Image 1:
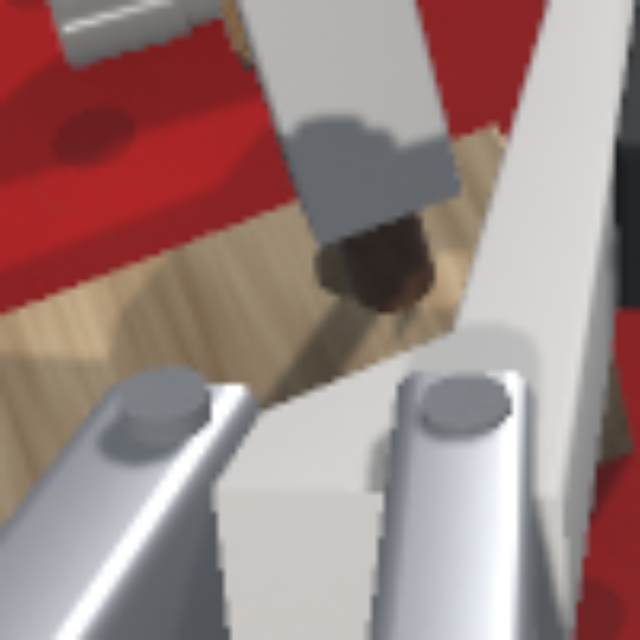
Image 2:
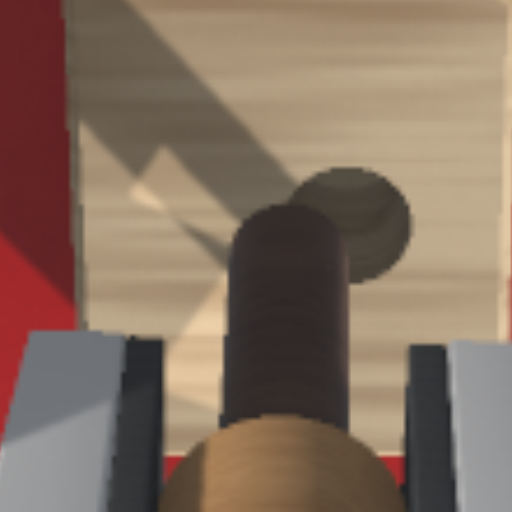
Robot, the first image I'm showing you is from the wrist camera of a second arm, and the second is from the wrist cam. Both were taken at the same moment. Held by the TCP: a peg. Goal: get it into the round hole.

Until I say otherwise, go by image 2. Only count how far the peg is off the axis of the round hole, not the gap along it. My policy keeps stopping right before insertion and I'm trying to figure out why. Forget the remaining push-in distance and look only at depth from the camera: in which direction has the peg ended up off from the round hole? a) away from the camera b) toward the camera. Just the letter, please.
a
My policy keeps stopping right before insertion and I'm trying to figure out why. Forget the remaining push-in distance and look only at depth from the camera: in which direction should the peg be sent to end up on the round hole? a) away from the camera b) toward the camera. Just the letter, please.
b
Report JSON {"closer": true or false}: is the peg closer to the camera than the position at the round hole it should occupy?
{"closer": false}
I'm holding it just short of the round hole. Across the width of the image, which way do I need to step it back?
To the right.
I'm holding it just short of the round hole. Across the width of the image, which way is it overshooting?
To the left.
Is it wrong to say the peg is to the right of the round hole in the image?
Yes
